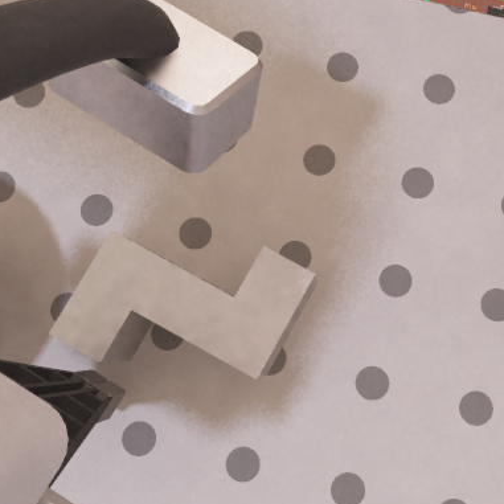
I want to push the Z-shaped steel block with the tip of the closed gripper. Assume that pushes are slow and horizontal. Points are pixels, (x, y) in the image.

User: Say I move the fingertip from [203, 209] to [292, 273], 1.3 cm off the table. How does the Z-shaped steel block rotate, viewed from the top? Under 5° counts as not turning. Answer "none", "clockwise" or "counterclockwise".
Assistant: clockwise
